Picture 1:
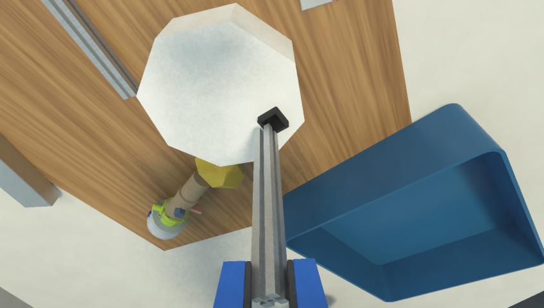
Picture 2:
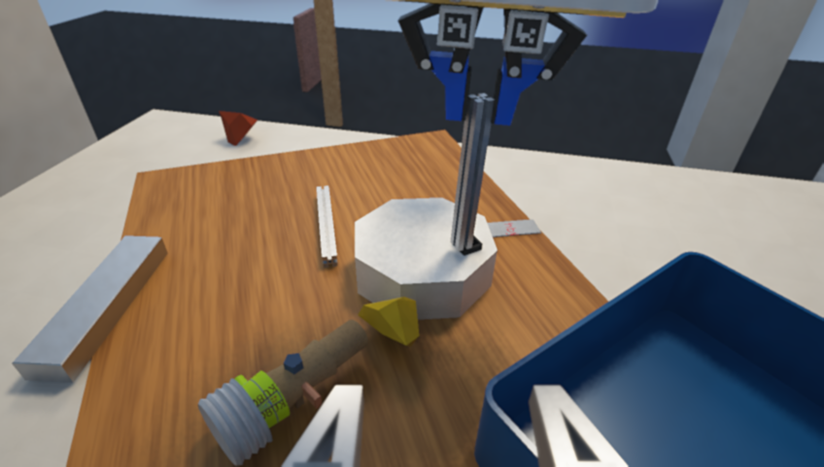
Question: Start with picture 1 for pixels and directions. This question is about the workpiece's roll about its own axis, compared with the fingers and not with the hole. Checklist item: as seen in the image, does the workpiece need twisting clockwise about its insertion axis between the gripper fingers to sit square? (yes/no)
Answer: Yes
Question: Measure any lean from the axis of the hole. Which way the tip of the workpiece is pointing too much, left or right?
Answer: It points too much to the left.
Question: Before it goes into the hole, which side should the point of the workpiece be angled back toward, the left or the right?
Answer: It should be angled back toward the right.
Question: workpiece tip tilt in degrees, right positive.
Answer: -2
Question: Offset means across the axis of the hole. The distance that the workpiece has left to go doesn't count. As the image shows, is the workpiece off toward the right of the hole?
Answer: No
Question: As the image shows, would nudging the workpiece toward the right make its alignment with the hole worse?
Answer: No
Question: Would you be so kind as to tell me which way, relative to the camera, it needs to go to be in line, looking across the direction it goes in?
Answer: Toward the camera
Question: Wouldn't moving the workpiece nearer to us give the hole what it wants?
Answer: Yes
